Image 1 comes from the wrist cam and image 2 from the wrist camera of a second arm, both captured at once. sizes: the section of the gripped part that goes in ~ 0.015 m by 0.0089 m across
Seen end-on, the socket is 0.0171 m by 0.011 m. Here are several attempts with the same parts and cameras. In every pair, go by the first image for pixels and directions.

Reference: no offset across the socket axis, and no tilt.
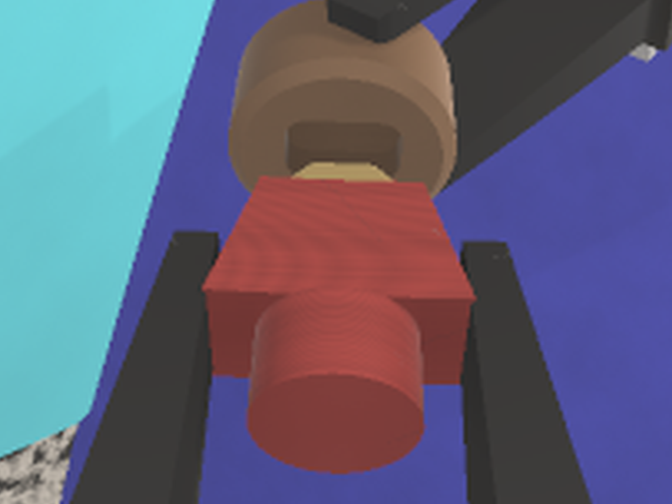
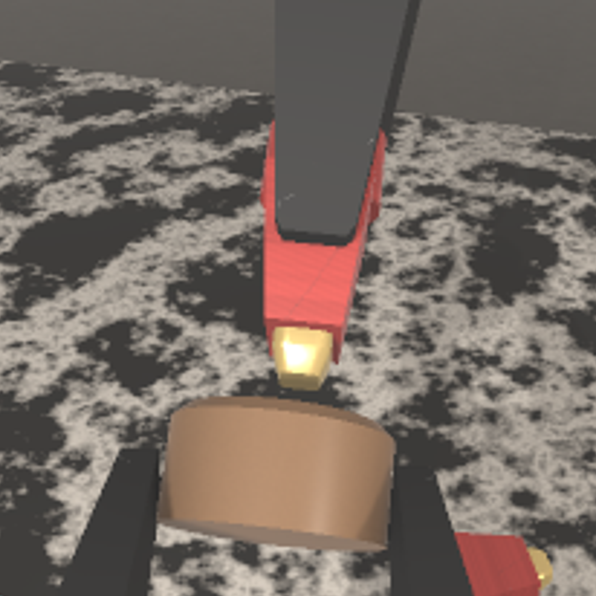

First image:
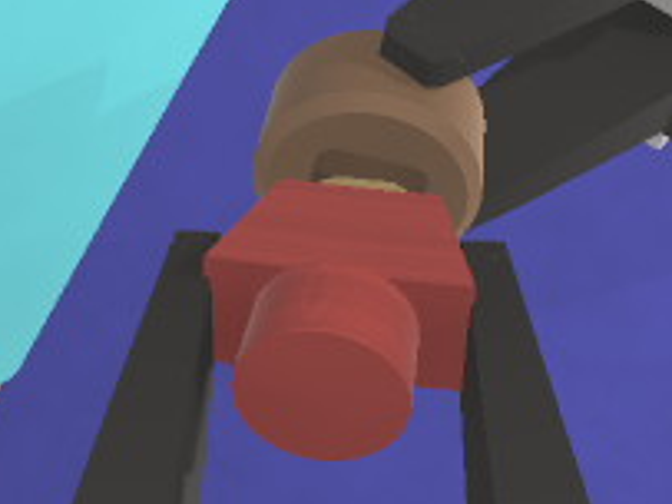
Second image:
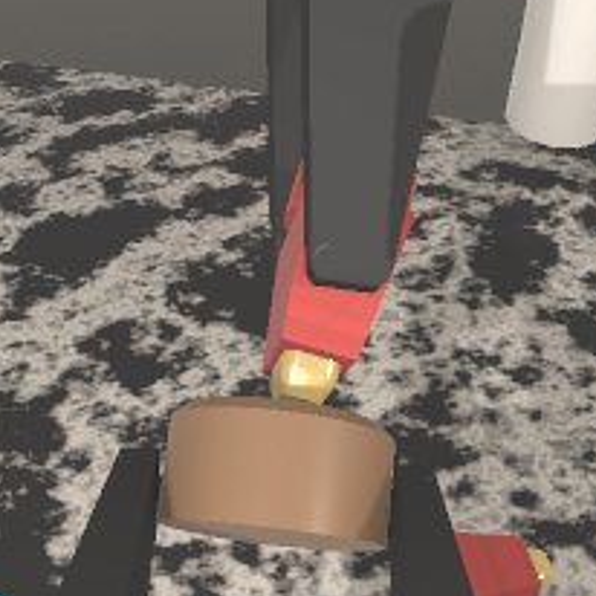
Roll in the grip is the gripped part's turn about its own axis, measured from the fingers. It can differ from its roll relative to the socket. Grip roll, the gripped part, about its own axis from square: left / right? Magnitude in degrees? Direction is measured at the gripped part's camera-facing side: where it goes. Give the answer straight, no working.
Right, 1 degree

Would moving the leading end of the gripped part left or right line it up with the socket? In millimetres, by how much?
Right, 0.5 mm
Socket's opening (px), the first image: (368, 186)

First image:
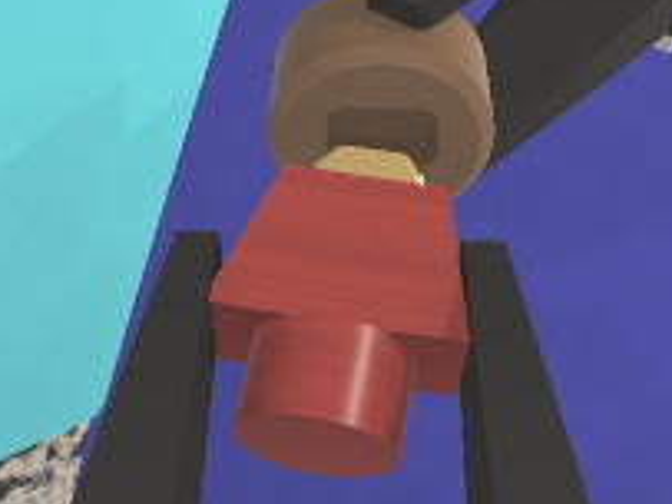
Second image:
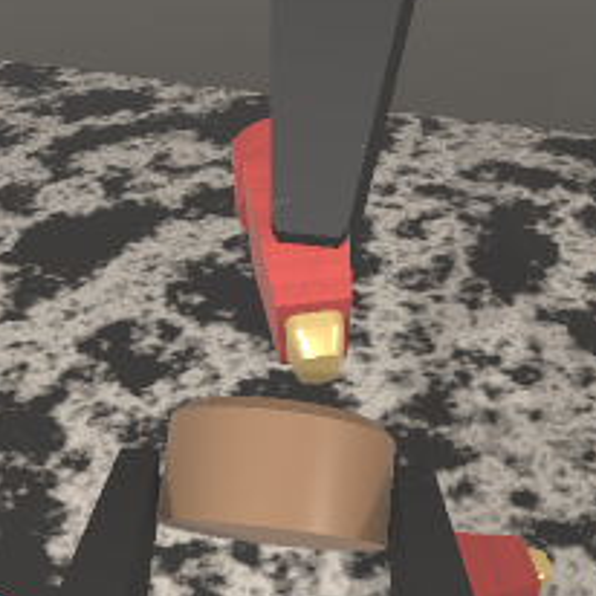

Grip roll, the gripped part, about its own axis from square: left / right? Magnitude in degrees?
Left, 1 degree

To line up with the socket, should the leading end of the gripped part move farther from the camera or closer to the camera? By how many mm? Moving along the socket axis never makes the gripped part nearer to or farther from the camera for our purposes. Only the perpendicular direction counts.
Farther, 3.0 mm

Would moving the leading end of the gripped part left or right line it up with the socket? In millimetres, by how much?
Right, 1.4 mm
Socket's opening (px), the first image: (382, 137)

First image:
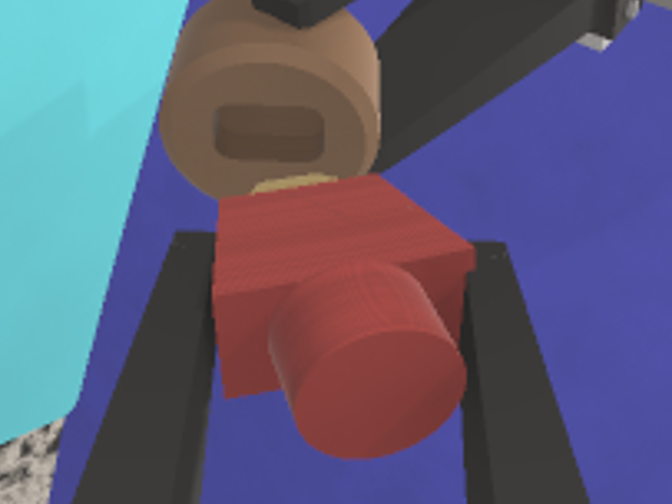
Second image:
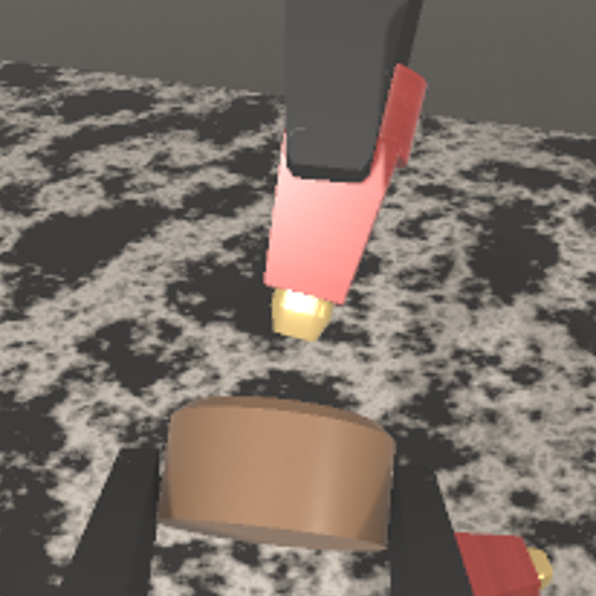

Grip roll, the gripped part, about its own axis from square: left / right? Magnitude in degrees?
Left, 3 degrees

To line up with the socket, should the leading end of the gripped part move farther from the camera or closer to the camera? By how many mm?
Closer, 0.8 mm

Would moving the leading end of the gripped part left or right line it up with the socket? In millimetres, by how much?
Left, 4.1 mm
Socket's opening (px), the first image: (268, 133)

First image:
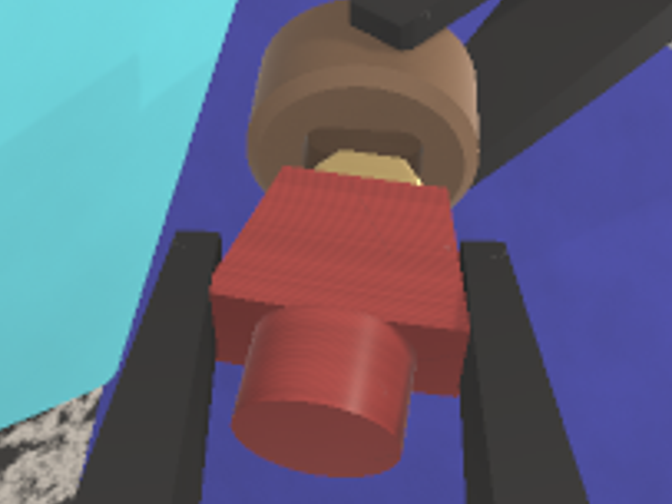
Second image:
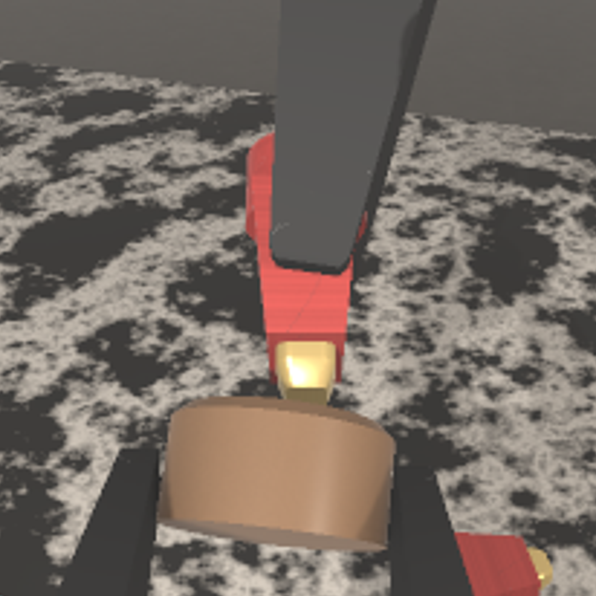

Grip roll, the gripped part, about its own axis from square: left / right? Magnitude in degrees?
Left, 1 degree

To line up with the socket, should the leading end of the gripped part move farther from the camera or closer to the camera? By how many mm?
Farther, 1.4 mm

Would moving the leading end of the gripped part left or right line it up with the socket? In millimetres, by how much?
Left, 1.3 mm
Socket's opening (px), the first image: (362, 157)
